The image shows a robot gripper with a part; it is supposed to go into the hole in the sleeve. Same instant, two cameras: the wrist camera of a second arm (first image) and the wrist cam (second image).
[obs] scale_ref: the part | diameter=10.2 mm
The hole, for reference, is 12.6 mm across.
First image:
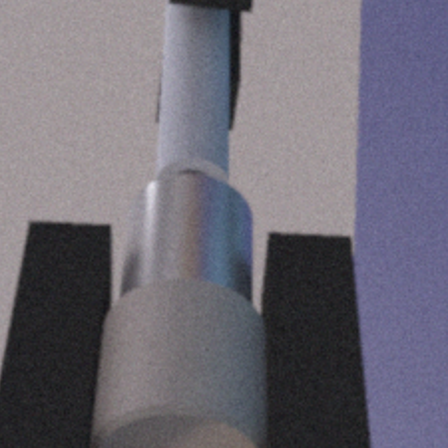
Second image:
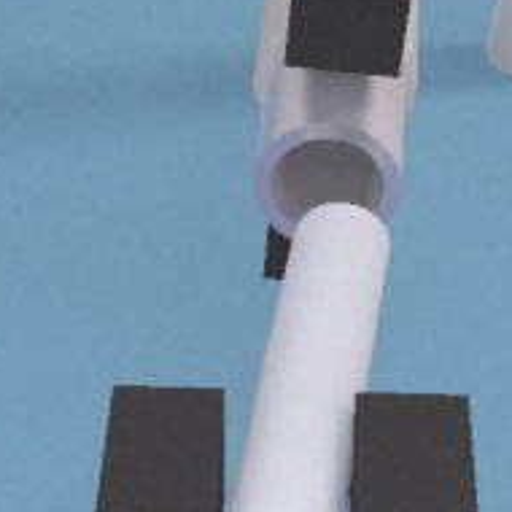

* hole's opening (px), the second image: [326, 187]
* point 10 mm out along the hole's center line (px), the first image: [192, 172]
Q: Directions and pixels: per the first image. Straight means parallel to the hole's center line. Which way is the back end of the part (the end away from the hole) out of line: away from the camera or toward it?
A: Toward it
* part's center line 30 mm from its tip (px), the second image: [303, 431]
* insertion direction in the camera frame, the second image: [0.09, -0.71, 0.70]
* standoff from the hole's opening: 9.9 mm
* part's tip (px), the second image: [341, 243]
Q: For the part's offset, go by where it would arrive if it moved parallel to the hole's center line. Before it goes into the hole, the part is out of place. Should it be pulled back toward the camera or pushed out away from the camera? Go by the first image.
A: Pulled back
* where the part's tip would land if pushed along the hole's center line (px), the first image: [190, 232]
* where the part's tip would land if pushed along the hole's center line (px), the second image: [345, 189]
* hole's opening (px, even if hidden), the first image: [190, 221]
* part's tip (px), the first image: [192, 184]
